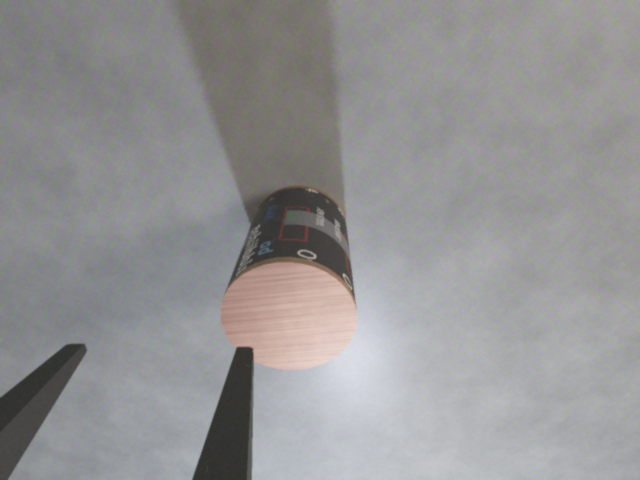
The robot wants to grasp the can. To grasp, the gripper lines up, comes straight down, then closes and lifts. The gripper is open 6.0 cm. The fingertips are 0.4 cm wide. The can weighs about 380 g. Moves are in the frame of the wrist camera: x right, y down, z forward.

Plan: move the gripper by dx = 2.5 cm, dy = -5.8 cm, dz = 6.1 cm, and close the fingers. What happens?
The fingers miss it, and close on air.

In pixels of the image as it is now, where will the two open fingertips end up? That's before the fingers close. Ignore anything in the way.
(197, 211) and (305, 213)

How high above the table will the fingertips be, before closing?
7.8 cm
